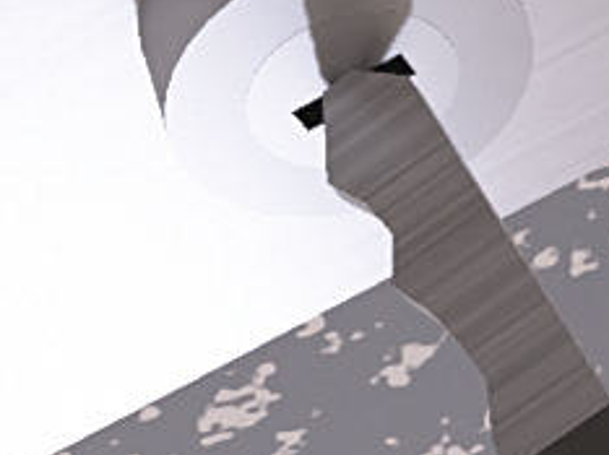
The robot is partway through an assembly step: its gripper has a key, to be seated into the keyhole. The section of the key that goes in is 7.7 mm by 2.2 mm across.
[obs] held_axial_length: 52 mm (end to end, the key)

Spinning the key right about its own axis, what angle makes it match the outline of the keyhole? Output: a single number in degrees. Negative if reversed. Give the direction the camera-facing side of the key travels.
0

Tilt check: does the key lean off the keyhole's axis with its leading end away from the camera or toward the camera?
Away

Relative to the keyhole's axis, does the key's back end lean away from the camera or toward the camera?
Toward

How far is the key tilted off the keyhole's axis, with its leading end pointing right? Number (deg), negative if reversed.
-9

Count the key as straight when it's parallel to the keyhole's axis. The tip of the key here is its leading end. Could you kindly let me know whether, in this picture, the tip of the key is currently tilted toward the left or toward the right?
The tip is tilted toward the left.

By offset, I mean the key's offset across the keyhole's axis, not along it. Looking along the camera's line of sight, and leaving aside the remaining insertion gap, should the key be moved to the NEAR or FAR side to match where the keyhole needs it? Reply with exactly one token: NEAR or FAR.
FAR
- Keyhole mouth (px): (353, 92)
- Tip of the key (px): (345, 90)
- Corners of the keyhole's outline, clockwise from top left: (290, 111), (400, 51), (417, 73), (308, 131)
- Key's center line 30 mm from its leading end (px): (558, 443)
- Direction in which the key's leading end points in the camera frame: [-0.46, -0.76, 0.47]

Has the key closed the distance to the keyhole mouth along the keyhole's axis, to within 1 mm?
Yes
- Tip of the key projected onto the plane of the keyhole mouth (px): (344, 86)
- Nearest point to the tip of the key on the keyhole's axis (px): (355, 96)
